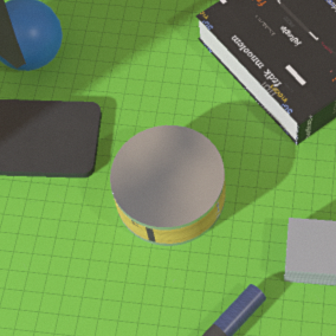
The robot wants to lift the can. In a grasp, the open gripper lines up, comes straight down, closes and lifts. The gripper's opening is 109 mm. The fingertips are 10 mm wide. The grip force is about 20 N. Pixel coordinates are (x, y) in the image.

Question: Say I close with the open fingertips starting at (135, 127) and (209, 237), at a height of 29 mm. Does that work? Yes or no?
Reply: Yes
